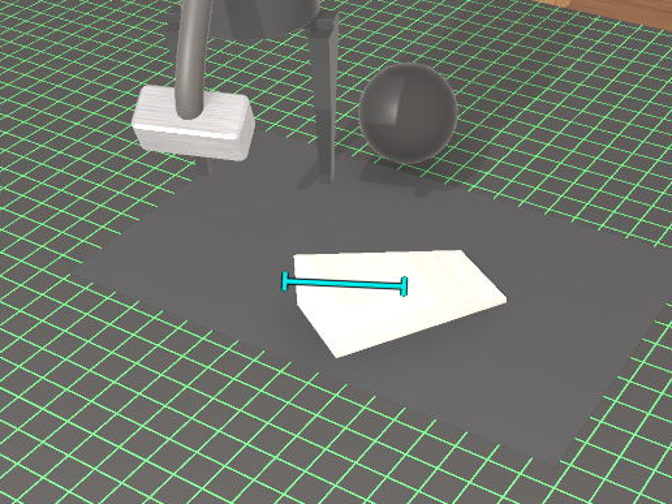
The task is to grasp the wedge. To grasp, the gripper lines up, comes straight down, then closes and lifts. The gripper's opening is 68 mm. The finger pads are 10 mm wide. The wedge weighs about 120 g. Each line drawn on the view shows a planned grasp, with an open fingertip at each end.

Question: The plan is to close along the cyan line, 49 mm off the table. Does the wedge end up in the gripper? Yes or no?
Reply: No
